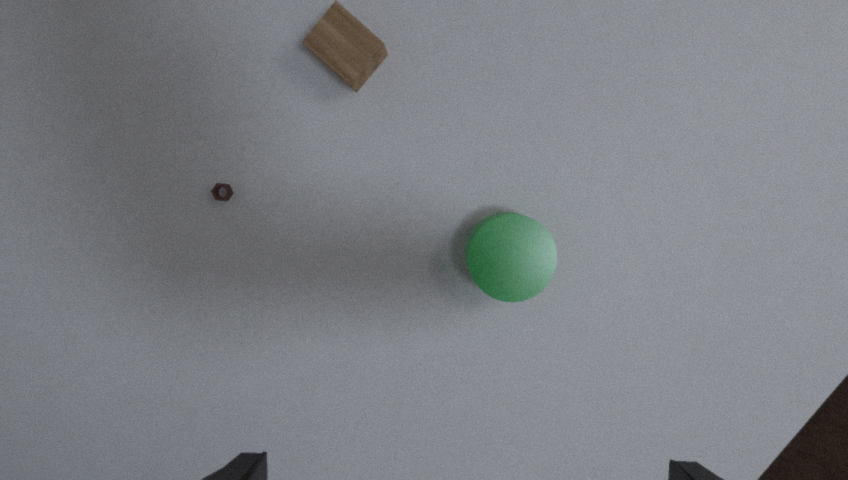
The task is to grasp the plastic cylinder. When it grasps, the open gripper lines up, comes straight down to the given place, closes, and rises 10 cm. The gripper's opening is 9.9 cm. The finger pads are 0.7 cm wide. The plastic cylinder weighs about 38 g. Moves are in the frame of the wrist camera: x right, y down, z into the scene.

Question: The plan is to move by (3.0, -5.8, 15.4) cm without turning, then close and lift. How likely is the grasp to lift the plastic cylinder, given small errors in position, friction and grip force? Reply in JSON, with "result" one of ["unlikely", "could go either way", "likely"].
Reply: {"result": "likely"}

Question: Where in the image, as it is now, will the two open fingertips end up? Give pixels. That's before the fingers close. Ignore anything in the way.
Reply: (407, 237) and (587, 239)

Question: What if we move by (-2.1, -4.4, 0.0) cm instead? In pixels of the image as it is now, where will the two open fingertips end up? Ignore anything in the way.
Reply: (185, 287) and (584, 293)

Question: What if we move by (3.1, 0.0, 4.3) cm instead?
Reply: (401, 408) and (700, 413)

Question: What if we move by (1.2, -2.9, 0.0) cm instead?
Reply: (317, 348) and (718, 355)

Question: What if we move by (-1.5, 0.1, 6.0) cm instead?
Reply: (276, 394) and (546, 399)
